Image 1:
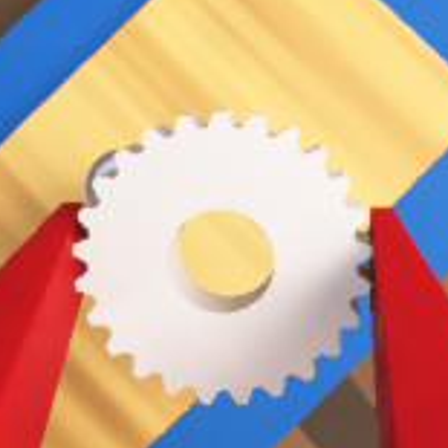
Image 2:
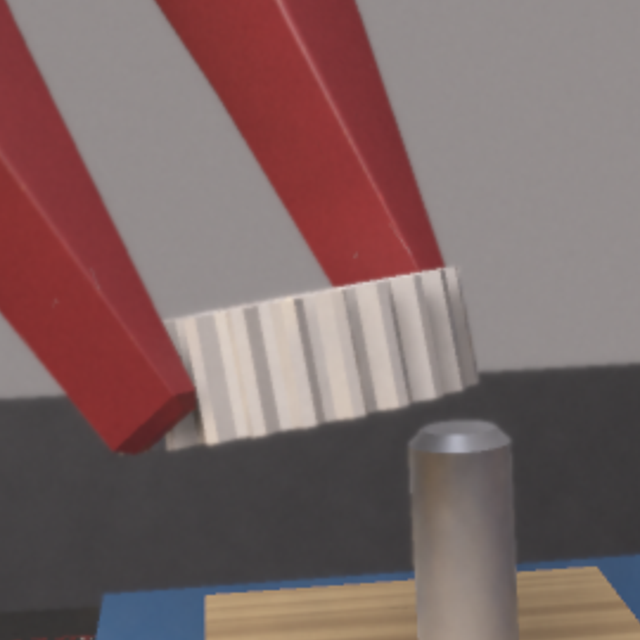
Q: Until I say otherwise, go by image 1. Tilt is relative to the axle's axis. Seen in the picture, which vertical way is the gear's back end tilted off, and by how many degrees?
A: Down, 10.1°
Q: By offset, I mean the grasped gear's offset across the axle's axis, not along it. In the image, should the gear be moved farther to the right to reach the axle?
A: No
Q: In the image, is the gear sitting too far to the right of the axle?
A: Yes
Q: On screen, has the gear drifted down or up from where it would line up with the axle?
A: Down
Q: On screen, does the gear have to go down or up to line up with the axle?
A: Up
